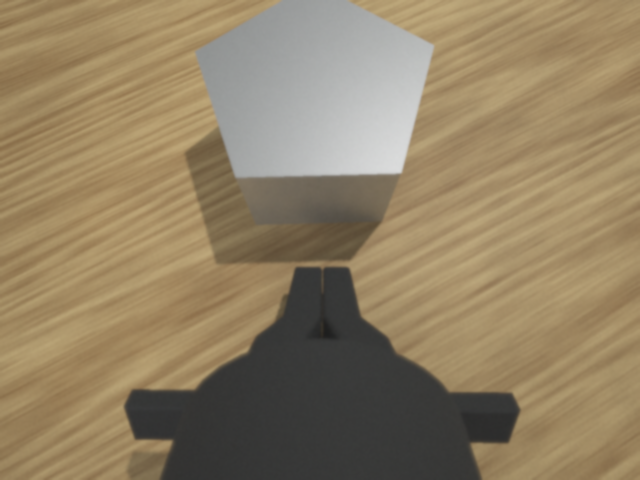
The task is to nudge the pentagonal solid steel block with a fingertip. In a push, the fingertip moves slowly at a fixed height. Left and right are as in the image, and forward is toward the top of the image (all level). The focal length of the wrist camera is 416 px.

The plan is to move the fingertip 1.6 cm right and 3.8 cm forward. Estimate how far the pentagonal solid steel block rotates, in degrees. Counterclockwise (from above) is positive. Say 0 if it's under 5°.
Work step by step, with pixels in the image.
The push goes from (322, 286) to (363, 190).
In the image, it goes mostly up.
The center of mass is at (316, 117). Projected to the push's height, it's at (316, 134).
The push's line passes right of the center of mass.
Pushing up, right of the center of mass, turns it counterclockwise.
Answer: 12

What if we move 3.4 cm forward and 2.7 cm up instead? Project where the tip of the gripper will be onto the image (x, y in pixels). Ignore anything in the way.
(322, 165)

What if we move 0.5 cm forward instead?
(322, 271)

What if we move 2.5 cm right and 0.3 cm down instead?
(389, 287)

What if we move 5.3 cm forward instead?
(322, 157)

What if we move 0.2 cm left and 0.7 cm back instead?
(316, 304)
